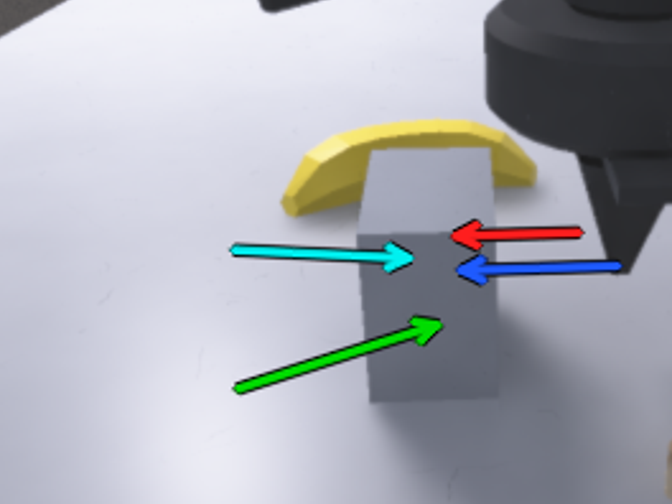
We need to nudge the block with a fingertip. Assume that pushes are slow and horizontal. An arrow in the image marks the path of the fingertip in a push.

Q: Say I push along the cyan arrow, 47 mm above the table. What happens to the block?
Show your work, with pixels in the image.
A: The push goes from (235, 250) to (408, 258).
In the image, it goes mostly right.
The center of mass is at (432, 269). Projected to the push's height, it's at (430, 217).
The push's line passes below the center of mass.
Pushing right, below the center of mass, turns it counterclockwise.
Answer: It slides, and turns counterclockwise by about 25° (seen from above).
